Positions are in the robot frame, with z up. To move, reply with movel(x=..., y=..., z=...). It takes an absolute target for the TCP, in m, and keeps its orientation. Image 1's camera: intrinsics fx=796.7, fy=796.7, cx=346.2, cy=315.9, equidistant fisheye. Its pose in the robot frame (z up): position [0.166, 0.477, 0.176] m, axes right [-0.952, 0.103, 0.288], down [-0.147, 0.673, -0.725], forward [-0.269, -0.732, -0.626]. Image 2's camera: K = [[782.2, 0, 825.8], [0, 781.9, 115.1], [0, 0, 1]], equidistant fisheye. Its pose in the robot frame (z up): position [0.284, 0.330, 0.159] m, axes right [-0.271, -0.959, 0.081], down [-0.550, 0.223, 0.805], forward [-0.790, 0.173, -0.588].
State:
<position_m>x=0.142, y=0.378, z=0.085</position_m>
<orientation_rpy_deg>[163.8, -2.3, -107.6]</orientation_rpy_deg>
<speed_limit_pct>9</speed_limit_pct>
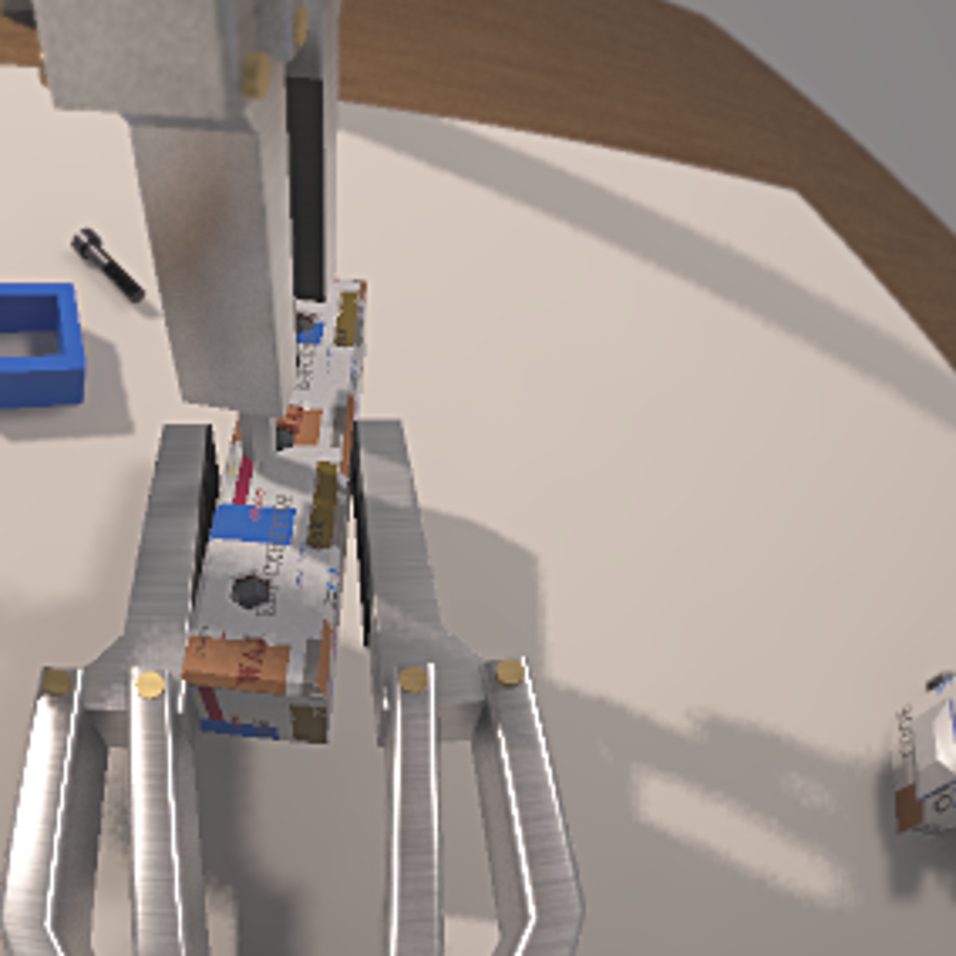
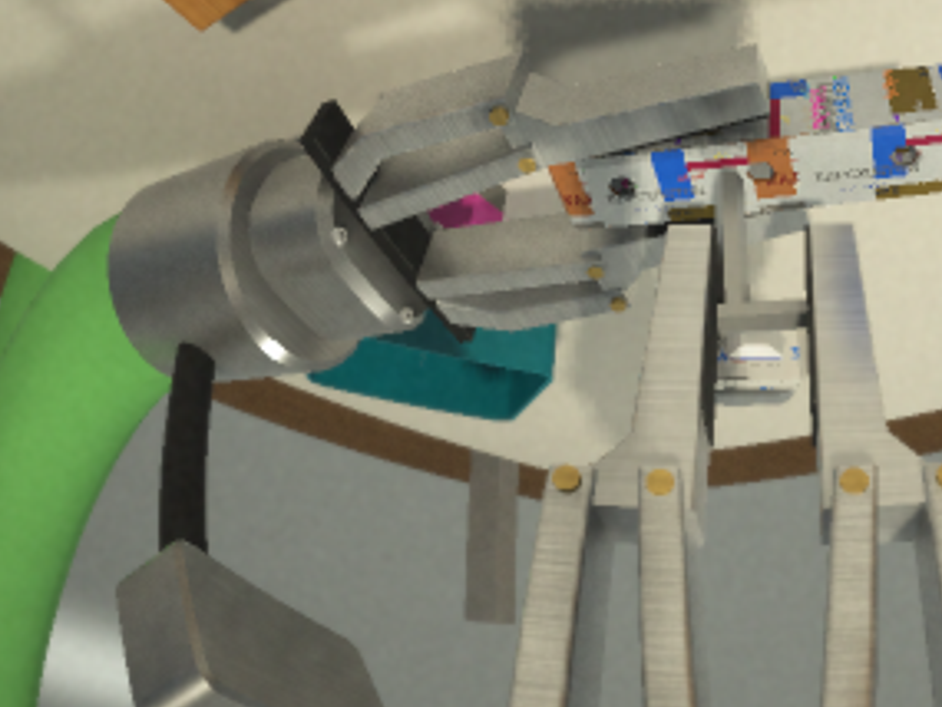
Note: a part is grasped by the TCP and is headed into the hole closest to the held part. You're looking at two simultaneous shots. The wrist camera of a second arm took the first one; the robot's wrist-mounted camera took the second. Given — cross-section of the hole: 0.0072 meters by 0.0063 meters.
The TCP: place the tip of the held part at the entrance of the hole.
movel(x=0.138, y=0.372, z=0.083)

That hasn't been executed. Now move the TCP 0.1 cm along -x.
movel(x=0.141, y=0.378, z=0.085)
